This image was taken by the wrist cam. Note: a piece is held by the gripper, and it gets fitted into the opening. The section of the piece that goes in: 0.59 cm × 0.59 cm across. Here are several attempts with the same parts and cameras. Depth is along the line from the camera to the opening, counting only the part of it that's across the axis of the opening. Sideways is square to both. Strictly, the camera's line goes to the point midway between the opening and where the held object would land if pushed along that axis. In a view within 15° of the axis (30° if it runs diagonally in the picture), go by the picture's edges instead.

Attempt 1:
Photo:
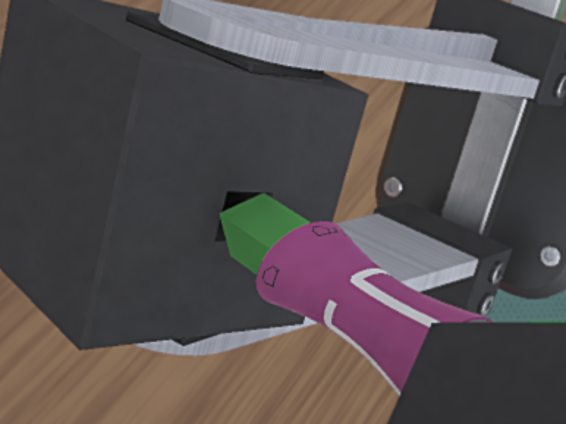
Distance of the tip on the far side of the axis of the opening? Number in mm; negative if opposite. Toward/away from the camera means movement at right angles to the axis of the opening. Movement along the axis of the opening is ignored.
-1
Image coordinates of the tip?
(245, 223)

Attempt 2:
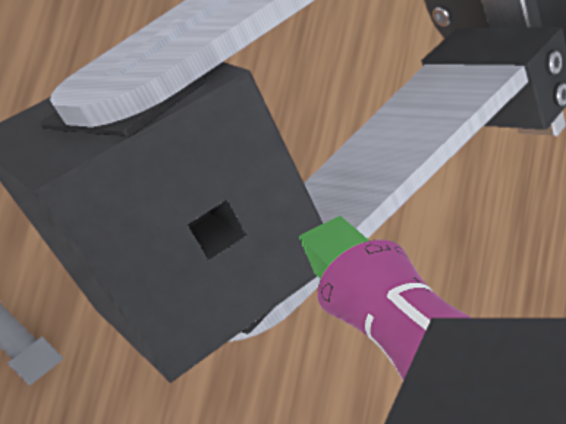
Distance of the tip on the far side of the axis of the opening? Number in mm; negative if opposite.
3
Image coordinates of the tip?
(326, 243)

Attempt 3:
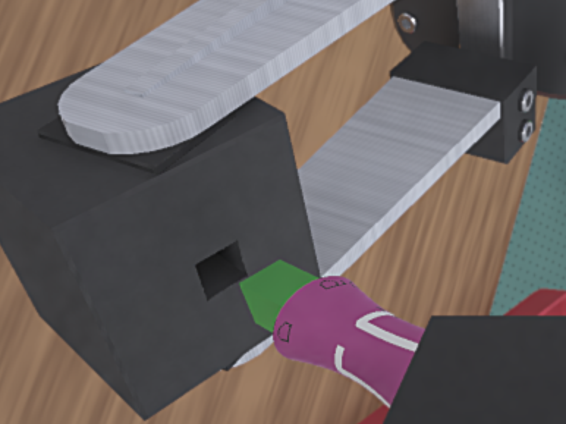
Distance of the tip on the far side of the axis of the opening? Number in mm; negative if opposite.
-2
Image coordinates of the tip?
(266, 290)

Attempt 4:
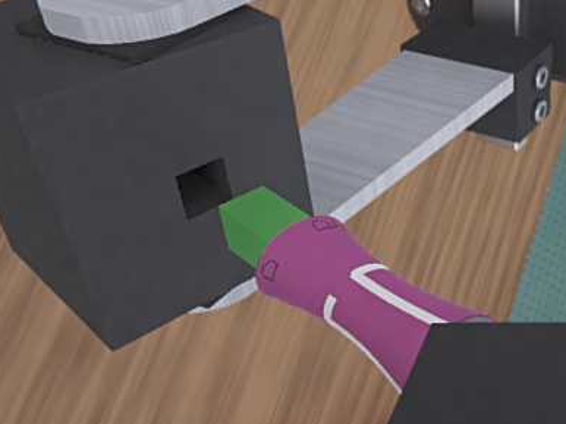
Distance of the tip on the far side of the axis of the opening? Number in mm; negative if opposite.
0
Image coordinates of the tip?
(244, 216)

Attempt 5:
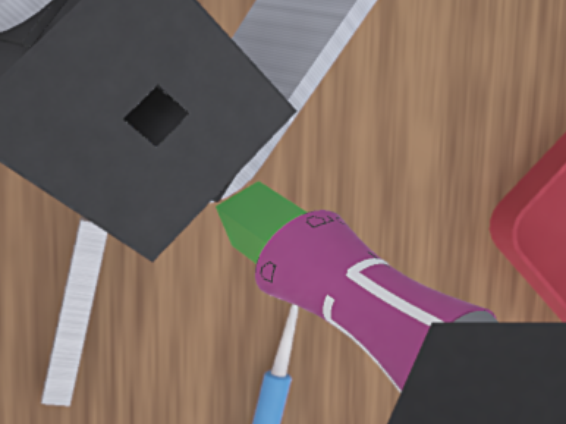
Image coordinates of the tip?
(243, 212)

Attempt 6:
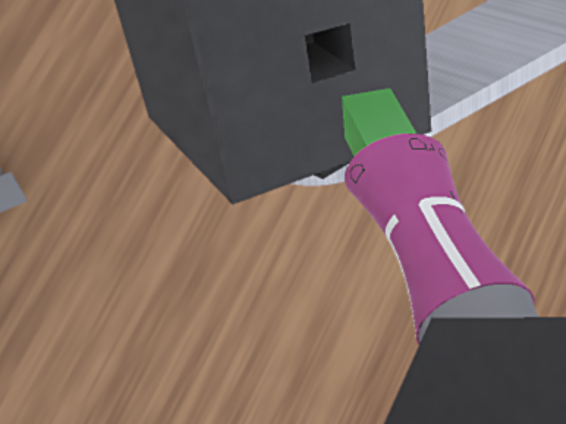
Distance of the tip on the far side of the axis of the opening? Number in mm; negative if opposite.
2
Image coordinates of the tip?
(366, 112)

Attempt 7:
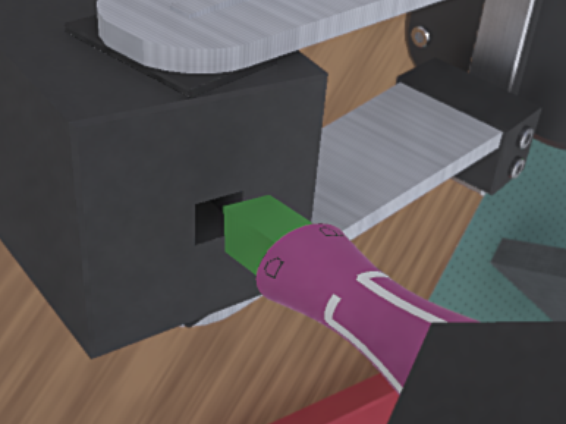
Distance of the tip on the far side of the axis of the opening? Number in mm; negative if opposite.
-3
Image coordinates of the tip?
(246, 222)

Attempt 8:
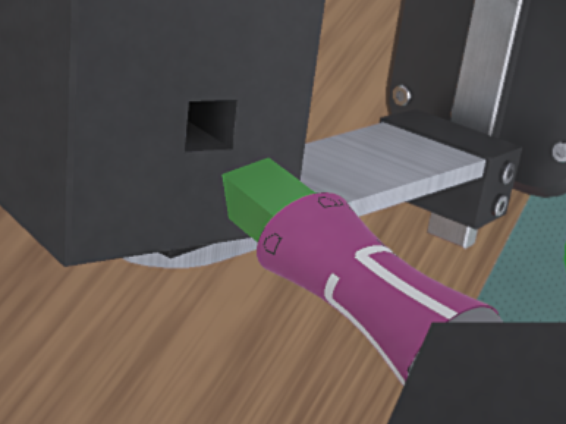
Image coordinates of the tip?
(247, 186)
